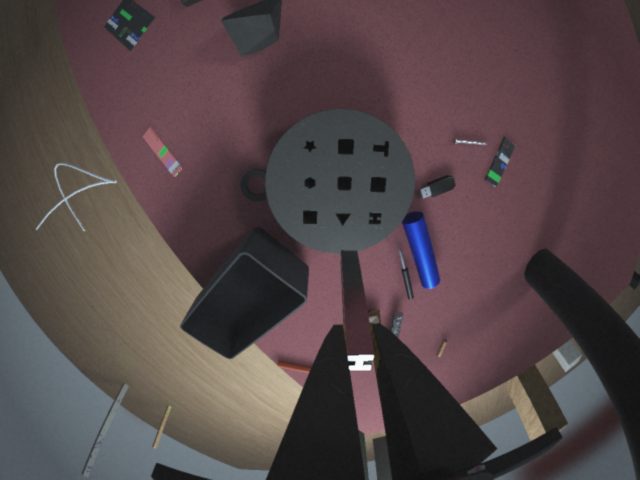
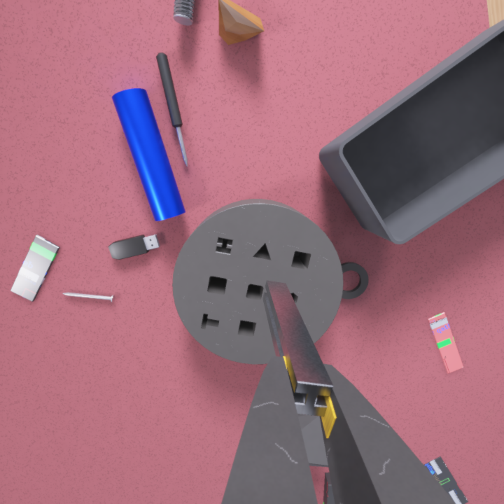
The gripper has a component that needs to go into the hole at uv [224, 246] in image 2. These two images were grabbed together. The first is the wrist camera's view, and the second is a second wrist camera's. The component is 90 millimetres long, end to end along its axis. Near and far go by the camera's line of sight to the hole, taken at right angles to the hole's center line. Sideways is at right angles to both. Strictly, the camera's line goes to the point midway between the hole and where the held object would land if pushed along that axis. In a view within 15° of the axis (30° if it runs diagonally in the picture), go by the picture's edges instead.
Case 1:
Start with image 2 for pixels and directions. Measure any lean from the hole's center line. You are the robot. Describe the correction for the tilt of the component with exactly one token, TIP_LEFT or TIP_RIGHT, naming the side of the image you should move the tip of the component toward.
TIP_RIGHT

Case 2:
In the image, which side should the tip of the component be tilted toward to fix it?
Right

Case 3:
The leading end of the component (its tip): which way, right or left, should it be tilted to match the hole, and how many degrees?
Right, 2.1°

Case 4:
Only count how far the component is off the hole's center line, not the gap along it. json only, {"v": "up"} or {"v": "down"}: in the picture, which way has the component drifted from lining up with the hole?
{"v": "down"}

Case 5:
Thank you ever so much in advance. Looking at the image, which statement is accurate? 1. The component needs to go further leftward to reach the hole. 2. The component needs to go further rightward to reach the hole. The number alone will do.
1

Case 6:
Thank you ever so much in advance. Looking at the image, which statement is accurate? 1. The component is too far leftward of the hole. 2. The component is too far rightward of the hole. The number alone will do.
2
